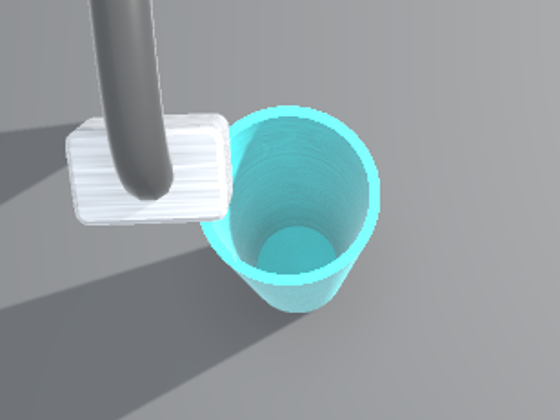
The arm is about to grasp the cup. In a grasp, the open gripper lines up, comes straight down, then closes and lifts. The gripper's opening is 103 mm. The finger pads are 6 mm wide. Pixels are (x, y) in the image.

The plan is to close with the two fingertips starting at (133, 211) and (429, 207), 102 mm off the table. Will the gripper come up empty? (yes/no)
no
